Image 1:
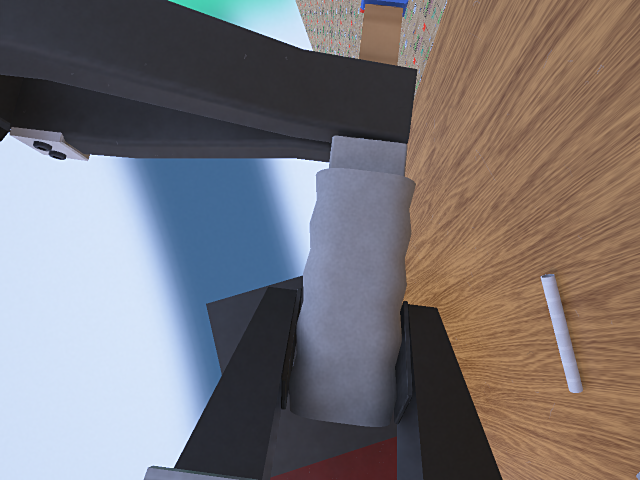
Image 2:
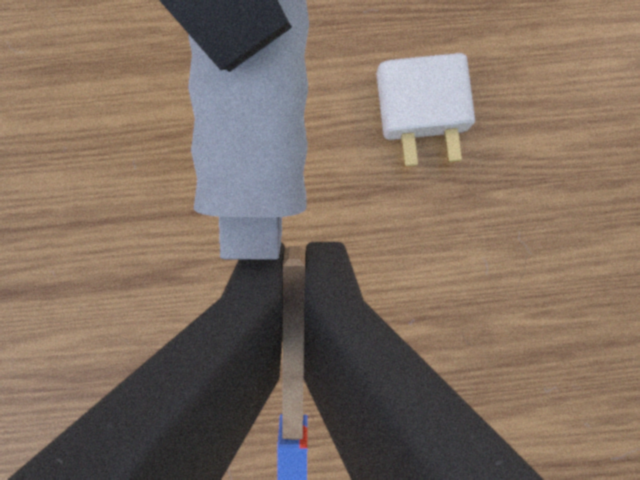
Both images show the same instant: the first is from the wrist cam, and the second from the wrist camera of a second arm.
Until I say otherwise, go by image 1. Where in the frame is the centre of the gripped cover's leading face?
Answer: [367, 148]
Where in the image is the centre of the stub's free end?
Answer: [367, 155]
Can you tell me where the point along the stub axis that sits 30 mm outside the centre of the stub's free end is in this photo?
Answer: [355, 266]
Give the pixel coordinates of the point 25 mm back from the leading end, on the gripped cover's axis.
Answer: [356, 247]
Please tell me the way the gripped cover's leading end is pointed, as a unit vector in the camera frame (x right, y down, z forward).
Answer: [0.12, -0.98, 0.17]
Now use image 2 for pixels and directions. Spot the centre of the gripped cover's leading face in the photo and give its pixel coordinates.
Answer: [253, 245]
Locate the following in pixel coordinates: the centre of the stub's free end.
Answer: [294, 252]
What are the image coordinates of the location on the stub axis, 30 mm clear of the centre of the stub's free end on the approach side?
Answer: [295, 110]
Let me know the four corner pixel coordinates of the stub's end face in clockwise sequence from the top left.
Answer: [289, 246], [300, 246], [299, 259], [288, 258]
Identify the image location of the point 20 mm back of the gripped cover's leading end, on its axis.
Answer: [251, 152]
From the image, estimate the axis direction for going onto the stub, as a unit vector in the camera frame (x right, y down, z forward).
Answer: [-0.02, 0.95, 0.31]
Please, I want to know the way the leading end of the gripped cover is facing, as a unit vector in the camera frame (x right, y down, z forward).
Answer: [-0.02, 0.95, 0.31]
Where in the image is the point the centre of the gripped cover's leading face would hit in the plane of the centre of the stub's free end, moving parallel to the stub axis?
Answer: [253, 252]
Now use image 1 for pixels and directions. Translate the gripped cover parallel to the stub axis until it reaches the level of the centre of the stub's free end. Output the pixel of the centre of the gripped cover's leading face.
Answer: [368, 142]
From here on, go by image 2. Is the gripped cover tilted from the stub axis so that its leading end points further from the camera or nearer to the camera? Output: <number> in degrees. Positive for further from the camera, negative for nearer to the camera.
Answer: 0
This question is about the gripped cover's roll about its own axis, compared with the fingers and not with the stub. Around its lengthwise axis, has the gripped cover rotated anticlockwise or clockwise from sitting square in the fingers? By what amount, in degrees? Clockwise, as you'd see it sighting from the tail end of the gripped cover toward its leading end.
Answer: 0 degrees
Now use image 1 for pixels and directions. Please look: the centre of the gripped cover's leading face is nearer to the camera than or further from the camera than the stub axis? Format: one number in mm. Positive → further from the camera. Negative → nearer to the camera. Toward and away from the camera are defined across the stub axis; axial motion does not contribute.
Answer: -8.9
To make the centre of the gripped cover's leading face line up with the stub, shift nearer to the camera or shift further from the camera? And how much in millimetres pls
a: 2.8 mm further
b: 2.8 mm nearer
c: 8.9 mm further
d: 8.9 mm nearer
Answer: c
